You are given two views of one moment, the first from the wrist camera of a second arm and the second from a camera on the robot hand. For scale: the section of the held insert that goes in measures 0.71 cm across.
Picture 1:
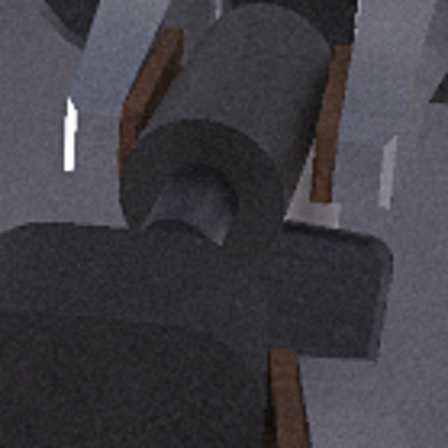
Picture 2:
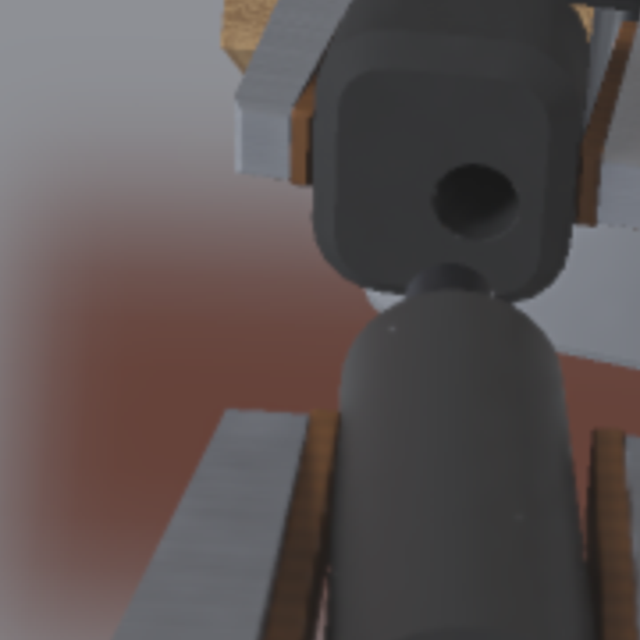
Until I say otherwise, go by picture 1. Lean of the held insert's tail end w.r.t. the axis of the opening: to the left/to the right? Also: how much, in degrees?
right, 8°
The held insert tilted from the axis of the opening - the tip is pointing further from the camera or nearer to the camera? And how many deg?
nearer, 1°
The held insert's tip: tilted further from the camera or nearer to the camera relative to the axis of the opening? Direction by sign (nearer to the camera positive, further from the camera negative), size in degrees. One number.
1
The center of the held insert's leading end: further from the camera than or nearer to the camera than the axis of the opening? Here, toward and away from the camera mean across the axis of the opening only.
further
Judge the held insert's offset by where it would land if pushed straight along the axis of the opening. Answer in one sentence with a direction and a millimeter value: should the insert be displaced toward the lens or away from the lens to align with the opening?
It should be displaced 1.7 mm toward the lens.
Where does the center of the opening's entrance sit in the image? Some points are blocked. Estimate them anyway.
(157, 349)
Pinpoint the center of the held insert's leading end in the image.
(173, 253)
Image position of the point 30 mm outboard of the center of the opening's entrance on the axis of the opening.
(182, 184)
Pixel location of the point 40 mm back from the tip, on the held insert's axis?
(249, 99)
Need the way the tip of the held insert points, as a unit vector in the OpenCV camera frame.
[-0.26, 0.32, -0.91]
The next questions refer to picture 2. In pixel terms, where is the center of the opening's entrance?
(476, 203)
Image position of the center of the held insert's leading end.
(449, 301)
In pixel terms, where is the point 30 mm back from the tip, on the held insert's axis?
(456, 534)
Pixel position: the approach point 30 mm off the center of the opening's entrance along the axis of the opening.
(429, 396)
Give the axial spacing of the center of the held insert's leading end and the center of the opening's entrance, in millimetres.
19.3 mm
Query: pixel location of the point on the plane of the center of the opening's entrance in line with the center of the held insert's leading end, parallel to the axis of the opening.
(477, 186)
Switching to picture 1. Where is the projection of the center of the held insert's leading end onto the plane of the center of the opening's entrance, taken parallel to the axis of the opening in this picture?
(156, 368)
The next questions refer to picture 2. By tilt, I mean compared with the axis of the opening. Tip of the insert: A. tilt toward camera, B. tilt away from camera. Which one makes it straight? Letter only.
A
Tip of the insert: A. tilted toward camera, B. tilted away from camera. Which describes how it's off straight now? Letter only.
B
